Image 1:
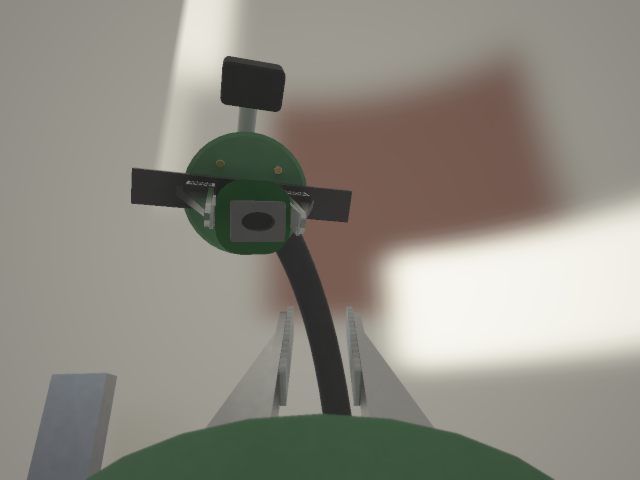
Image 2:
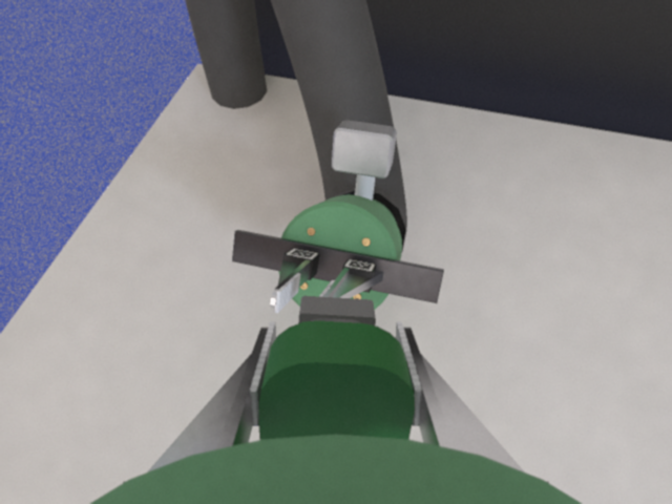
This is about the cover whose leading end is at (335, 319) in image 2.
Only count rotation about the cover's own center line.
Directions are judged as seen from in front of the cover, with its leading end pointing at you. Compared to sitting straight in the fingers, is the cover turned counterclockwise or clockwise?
counterclockwise

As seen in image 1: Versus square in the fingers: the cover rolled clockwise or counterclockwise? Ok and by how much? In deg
4 degrees counterclockwise

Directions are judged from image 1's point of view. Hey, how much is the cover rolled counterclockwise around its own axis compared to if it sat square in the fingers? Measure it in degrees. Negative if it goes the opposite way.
4

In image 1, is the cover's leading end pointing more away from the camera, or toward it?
toward
